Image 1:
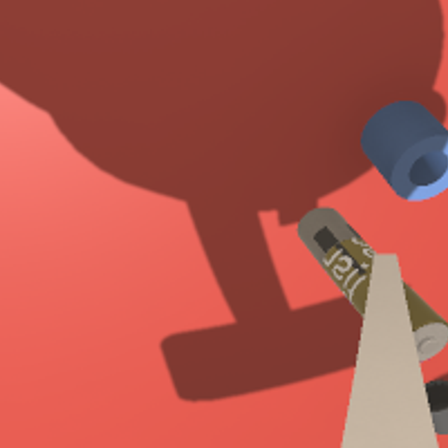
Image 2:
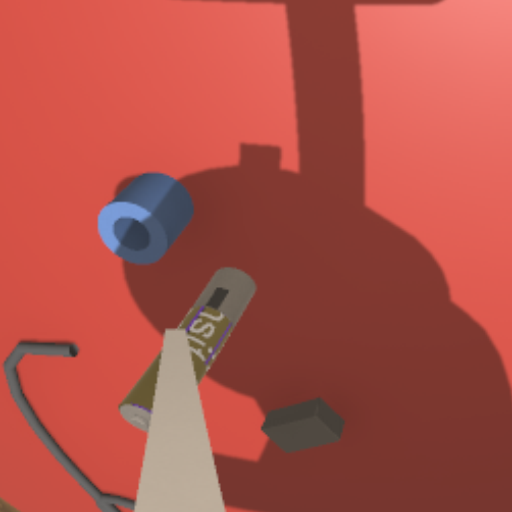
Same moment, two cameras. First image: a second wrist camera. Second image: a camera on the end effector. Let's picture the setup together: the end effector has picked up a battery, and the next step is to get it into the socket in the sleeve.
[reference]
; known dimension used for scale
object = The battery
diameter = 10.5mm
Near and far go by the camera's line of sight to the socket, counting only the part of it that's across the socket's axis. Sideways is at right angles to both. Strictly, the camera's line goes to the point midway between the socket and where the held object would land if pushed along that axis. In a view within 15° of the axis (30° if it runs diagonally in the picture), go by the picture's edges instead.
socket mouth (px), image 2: (131, 234)
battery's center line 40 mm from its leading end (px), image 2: (152, 405)
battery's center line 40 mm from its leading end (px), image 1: (413, 330)
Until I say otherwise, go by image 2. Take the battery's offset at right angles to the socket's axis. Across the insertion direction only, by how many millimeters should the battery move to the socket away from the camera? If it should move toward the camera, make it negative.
+14.2 mm
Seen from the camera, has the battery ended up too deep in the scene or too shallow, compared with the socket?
Too shallow
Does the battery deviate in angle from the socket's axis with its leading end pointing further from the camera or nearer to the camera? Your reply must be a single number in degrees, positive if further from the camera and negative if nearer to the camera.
-8
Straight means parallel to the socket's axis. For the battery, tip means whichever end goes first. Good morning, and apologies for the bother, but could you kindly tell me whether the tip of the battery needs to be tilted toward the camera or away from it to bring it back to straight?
Away
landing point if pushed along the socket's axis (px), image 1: (305, 200)
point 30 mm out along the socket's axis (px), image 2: (71, 295)
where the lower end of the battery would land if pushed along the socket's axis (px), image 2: (247, 260)
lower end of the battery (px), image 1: (319, 225)
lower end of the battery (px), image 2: (235, 281)
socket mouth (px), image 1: (429, 168)
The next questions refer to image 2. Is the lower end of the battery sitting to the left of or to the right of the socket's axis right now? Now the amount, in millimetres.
right, 28.5 mm
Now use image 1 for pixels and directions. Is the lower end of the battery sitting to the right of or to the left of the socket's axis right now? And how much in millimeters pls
left, 28.8 mm
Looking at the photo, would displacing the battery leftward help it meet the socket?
No
